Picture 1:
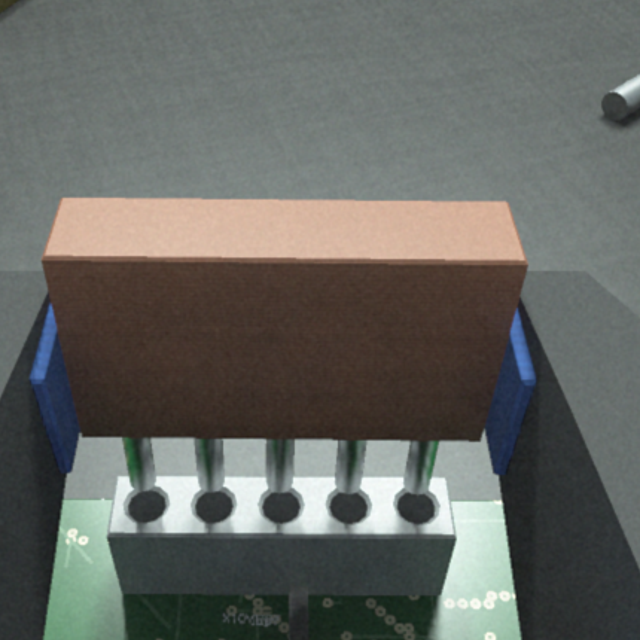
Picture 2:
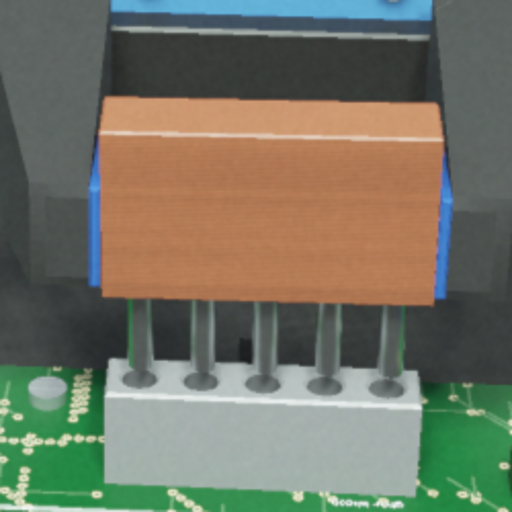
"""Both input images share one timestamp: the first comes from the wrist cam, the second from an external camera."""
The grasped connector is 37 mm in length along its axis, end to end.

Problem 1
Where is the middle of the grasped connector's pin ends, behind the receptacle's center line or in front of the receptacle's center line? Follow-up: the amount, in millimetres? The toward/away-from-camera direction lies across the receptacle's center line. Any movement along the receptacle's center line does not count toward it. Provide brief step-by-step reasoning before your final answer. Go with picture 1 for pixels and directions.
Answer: Picture 1: lower end at (279, 481), receptacle at (281, 504)
Picture 2: lower end at (264, 367), receptacle at (262, 381)
Let g be the gap along the axis, d the offset away from picture 1's camera, and s the offset to the right in picture 1
s ≈ -0.2 mm
In picture 1 it looks 2.6 mm out along the axis: 0.55 g + 0.84 d = 2.6
In picture 2 it looks 1.8 mm out along the axis: 0.83 g - 0.56 d - 0.01 s = 1.8
Solving: g = 3.0 mm, d = 1.2 mm
=> Behind, 1.2 mm

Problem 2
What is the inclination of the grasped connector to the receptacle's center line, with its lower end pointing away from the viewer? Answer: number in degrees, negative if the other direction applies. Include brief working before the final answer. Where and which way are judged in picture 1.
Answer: Lower end at (279, 481)
30 mm back along its center line: (283, 287)
If it were straight, that would be at (279, 295)
The difference has a component of 7.9 px away from the viewer
At about 7.36 px/mm, that's 7.9 / 7.36 = 1.1 mm
Its top leans asin(1.1 / 30) = 2° that way, so its lower end points toward the viewer
=> -2

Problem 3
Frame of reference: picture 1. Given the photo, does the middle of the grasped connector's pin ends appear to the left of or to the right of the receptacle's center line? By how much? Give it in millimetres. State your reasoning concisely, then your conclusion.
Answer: Lower end at (279, 481), receptacle at (281, 504)
Gap along the axis ≈ 2.9 mm
Pushed straight in, it lands at (279, 496)
Its miss has a component of 1.6 px to the left
Scale that way ≈ 8.4 px/mm
Offset = 1.6 / 8.4 = 0.2 mm
=> Left, 0.2 mm

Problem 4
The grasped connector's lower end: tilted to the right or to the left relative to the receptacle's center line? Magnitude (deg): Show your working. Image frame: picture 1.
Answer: Lower end at (279, 481)
30 mm back along its center line: (283, 287)
If it were straight, that would be at (279, 295)
The difference has a component of 4.0 px to the right
At about 10.79 px/mm, that's 4.0 / 10.79 = 0.4 mm
Its top leans asin(0.4 / 30) = 1° that way, so its lower end points to the left
=> Left, 1°
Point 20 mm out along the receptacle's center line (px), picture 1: (281, 395)
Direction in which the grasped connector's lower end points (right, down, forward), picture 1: [0.00, 0.72, 0.69]
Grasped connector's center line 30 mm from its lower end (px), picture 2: (269, 166)
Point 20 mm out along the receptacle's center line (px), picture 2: (267, 248)
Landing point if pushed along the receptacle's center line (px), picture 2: (264, 386)

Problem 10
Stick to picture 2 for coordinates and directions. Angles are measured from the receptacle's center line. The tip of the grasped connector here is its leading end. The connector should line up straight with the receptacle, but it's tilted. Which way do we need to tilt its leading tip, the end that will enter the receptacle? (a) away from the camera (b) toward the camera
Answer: b

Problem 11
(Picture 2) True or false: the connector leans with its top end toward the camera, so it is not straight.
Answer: True
